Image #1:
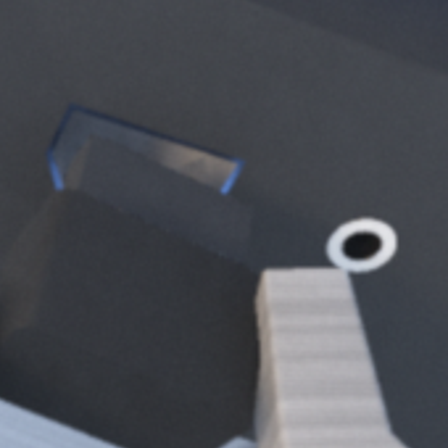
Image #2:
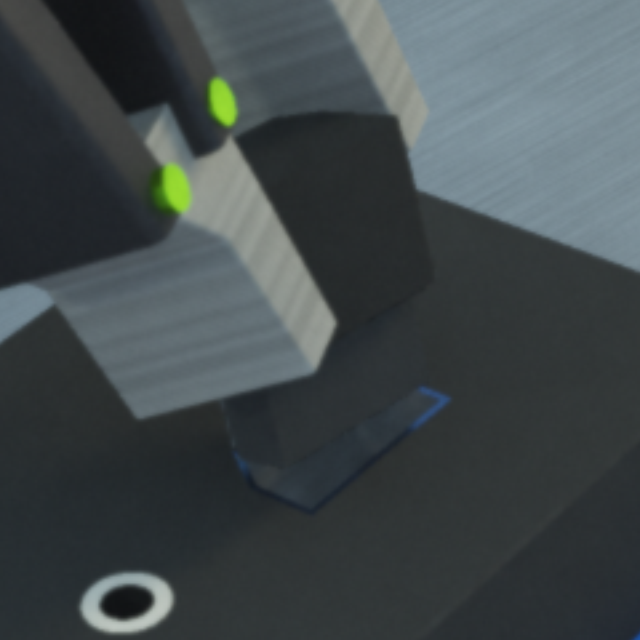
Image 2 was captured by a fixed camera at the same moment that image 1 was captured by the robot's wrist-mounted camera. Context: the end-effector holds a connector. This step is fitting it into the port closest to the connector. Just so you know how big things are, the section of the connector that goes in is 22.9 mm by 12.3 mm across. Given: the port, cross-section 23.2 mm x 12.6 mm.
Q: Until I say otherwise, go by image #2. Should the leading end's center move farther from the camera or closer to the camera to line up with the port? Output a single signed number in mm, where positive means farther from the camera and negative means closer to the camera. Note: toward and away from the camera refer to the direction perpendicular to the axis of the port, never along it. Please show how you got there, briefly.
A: Image #2: leading end at (320,419), port at (332,434)
Image #1: leading end at (152,192), port at (137,172)
Let g be the gap along the axis, d the offset away from image #2's camera, and s the offset to the right in image #2
s ≈ -1.1 mm
In image #2 it looks 1.8 mm out along the axis: 0.8 g + 0.6 d = 1.8
In image #1 it looks 1.8 mm across the axis (right is positive): -0.96 d - 0.28 s = 1.8
Solving: g = 3.4 mm, d = -1.6 mm
Answer: 1.6

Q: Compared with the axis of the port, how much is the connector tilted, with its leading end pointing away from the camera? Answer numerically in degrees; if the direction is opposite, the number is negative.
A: -16

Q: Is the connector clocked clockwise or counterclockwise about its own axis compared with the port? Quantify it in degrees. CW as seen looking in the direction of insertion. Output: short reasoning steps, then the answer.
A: Across its leading end, its midline runs from (247,463) to (391,376)
Matched to the port, that would run from (252,463) to (386,376)
So it's rolled about 4° clockwise
Answer: Clockwise, 4 degrees

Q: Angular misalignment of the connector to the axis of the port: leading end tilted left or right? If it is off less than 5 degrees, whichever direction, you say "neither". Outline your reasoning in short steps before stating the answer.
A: Leading end at (320,419)
30 mm back along its center line: (254,160)
If it were straight, that would be at (298,186)
The difference has a component of 41.6 px left
At about 9.63 px/mm, that's 41.6 / 9.63 = 4.3 mm
Its tail end leans asin(4.3 / 30) = 8° that way, so its leading end points right
Answer: Right
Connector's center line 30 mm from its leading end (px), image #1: (107,403)
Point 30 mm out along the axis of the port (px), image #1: (146,343)
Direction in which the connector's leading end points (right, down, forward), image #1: [0.20, -0.71, 0.68]
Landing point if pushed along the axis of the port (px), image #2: (323,444)
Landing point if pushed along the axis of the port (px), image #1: (151,175)

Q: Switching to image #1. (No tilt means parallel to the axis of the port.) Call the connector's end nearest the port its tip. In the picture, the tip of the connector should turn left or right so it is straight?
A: left
